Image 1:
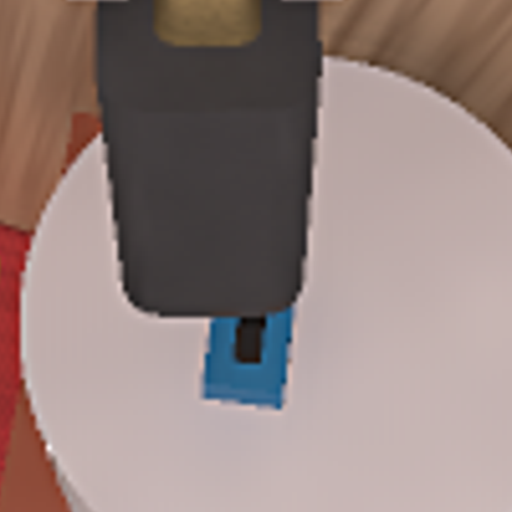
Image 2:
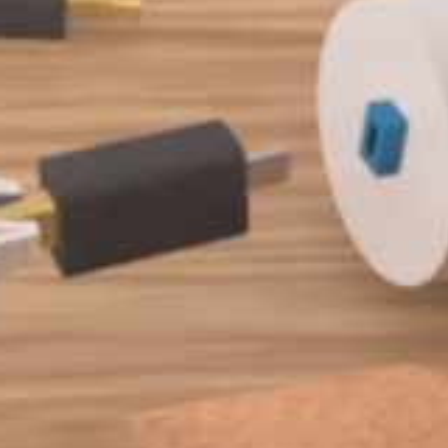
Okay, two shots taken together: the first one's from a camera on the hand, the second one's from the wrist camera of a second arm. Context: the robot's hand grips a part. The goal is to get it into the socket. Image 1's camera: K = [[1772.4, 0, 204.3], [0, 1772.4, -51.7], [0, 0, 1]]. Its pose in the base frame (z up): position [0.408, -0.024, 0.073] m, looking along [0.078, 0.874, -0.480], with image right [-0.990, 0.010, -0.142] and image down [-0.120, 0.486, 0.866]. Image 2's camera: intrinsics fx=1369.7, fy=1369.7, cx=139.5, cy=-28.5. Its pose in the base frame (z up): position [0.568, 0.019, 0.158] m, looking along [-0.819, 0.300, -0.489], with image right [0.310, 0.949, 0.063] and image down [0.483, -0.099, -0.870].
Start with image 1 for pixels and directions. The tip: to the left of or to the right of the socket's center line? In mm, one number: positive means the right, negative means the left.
-3
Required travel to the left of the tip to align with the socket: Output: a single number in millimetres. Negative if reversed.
-3
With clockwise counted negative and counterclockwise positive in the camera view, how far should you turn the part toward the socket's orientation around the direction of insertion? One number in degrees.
-8°
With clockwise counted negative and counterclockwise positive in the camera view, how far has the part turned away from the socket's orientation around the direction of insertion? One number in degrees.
+8°
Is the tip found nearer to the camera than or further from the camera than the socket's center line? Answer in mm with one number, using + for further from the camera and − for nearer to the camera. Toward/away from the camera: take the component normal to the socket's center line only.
0
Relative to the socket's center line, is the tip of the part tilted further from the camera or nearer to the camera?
Nearer
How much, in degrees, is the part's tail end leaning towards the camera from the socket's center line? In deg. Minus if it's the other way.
-5
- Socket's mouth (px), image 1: (250, 327)
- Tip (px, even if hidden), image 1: (213, 261)
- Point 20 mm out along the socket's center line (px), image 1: (254, 244)
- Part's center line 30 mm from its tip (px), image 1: (209, 57)
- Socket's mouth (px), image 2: (371, 140)
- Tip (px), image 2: (287, 163)
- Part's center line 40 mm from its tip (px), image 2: (38, 221)
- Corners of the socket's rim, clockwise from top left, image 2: (371, 120), (377, 128), (372, 159), (365, 151)
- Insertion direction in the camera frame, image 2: [0.95, -0.10, 0.30]
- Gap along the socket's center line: 16 mm
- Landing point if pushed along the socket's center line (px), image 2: (380, 149)
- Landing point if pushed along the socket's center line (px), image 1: (214, 326)
